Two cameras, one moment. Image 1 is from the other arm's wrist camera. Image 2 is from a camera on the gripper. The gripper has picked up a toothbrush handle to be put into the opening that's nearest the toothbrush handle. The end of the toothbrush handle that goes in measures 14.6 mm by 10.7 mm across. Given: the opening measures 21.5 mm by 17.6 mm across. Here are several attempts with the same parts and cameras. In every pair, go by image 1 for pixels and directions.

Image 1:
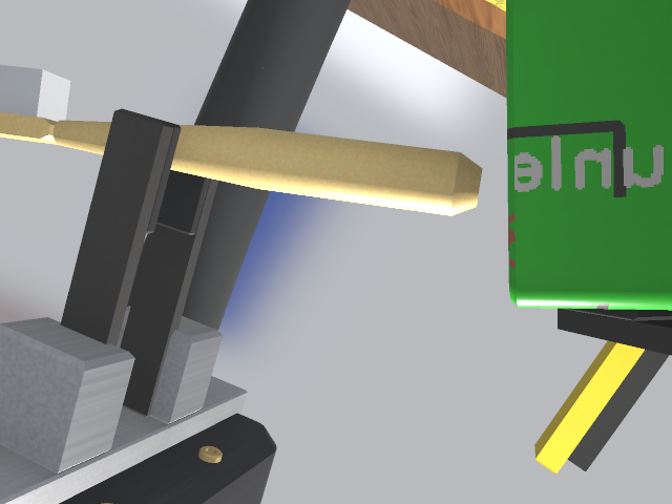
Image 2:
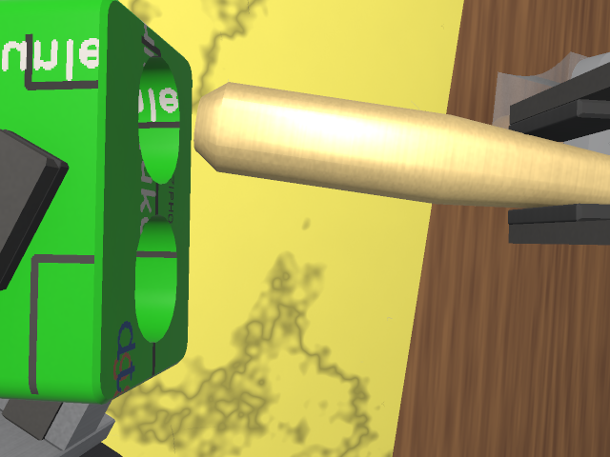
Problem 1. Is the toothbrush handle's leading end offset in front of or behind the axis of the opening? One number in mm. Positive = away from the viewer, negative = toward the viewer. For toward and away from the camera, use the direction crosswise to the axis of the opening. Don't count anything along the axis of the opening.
-1.5
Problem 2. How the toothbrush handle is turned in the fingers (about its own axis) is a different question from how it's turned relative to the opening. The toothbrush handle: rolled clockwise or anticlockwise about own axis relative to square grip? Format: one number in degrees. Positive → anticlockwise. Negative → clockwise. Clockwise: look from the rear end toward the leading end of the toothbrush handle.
1
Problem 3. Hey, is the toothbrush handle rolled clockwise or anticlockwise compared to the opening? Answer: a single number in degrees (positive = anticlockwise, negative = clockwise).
0
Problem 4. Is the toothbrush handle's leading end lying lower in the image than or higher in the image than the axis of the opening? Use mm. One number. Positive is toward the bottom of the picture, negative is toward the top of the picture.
2.8

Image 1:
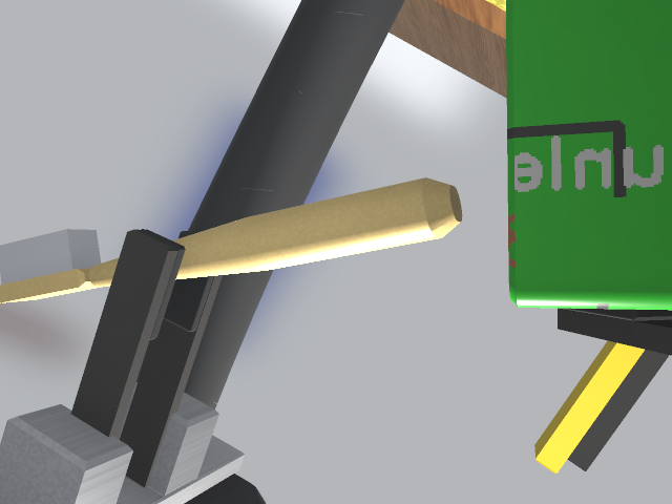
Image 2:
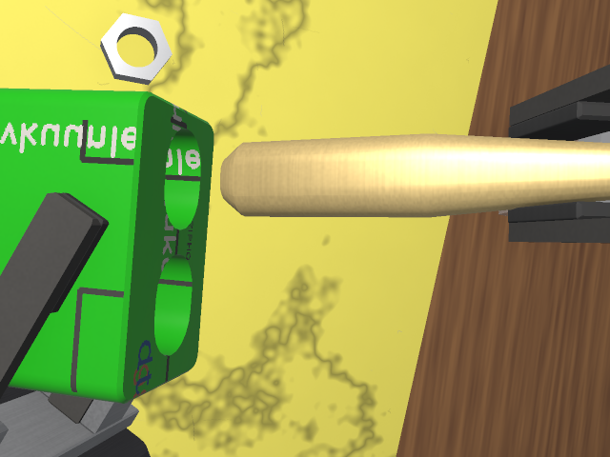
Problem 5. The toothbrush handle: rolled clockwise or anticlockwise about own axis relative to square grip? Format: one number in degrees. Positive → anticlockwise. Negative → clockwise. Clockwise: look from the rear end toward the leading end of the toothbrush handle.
0
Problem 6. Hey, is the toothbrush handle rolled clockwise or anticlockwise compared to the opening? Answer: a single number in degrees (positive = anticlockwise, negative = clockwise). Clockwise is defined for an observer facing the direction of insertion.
0
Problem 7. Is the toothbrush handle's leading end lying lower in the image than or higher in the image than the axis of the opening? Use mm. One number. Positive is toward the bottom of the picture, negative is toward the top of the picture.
5.4

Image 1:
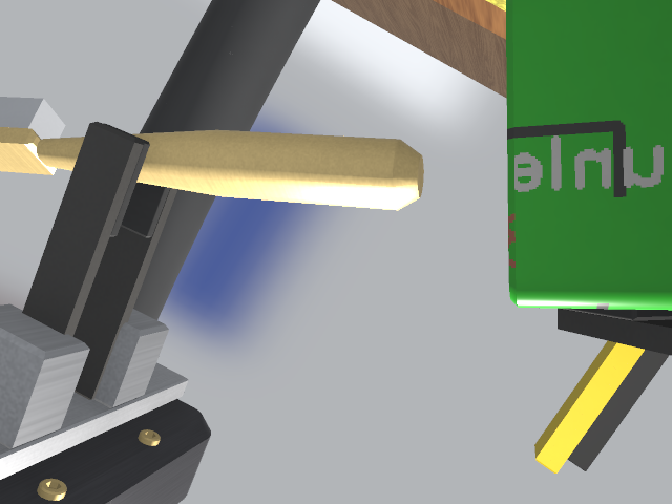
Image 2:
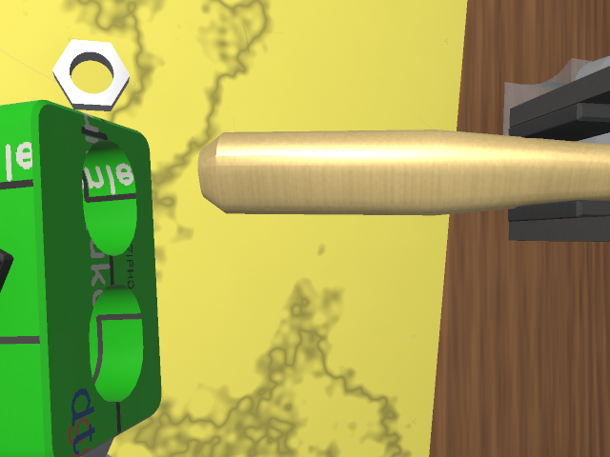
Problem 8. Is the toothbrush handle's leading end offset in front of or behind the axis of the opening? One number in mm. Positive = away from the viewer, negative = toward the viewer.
2.8
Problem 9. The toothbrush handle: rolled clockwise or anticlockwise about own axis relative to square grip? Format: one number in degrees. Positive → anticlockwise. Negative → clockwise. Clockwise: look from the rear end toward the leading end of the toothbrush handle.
30
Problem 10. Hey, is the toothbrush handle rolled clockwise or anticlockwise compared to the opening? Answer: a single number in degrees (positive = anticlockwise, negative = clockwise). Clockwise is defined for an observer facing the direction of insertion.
30
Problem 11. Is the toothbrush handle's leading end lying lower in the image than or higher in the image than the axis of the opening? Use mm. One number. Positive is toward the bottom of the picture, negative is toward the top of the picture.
0.5

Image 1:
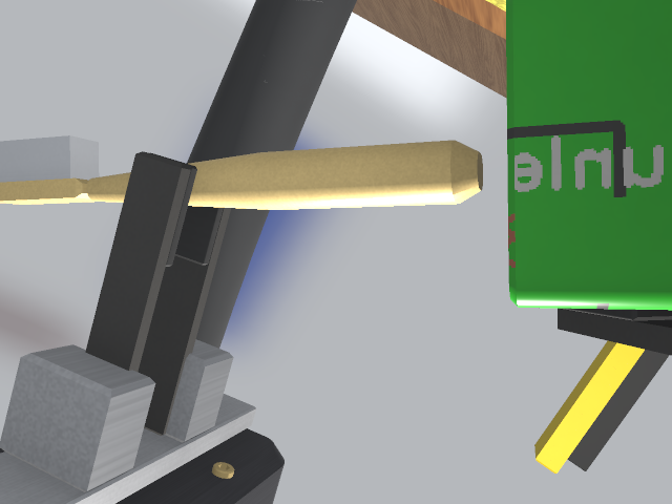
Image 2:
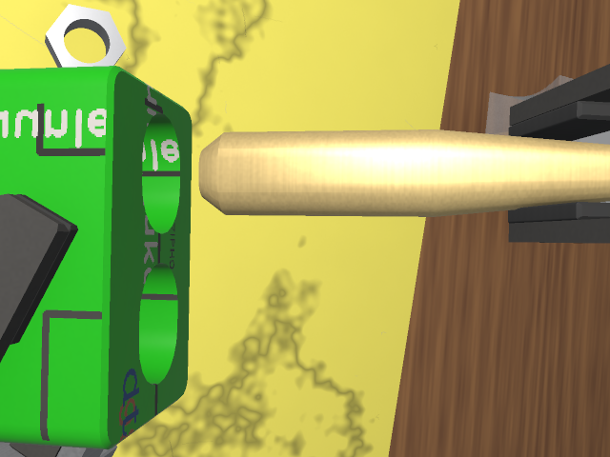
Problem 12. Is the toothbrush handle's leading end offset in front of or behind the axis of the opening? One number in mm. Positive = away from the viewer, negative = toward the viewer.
0.0
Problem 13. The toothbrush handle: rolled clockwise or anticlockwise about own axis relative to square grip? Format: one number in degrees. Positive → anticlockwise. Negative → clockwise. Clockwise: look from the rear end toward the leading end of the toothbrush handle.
0
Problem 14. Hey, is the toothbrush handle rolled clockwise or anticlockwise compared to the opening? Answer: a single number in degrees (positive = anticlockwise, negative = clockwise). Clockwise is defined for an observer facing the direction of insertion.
0
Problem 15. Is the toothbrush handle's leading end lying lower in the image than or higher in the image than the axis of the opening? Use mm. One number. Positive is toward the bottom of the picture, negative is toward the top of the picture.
0.0
